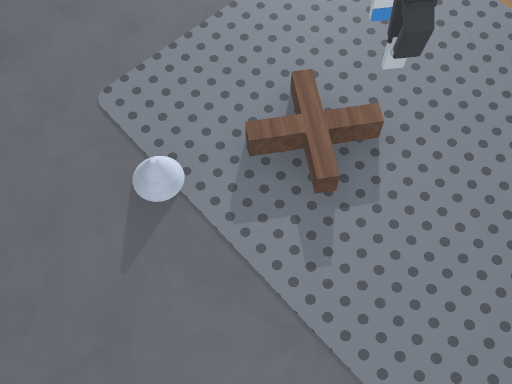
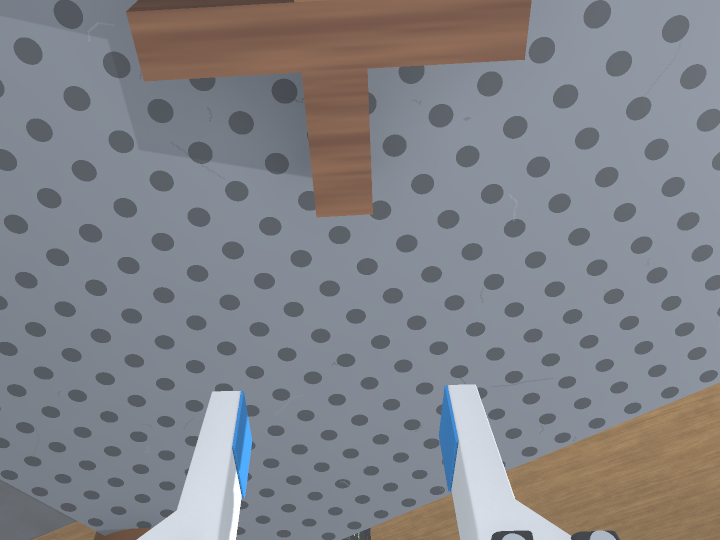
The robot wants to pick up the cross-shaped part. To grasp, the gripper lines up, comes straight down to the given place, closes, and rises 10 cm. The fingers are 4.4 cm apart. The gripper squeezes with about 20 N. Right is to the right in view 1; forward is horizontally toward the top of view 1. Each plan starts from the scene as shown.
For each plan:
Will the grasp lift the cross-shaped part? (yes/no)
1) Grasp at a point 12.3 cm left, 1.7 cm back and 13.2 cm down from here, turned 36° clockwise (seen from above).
no
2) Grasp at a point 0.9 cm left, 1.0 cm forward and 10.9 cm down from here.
no
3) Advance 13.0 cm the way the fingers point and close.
yes
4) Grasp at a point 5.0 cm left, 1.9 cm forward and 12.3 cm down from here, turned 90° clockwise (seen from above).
yes
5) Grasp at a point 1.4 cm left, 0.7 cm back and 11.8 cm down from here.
yes
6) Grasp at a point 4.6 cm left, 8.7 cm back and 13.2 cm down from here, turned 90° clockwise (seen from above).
no
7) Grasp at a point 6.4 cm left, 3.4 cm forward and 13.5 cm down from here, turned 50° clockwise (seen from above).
no
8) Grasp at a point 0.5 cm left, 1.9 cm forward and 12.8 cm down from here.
no
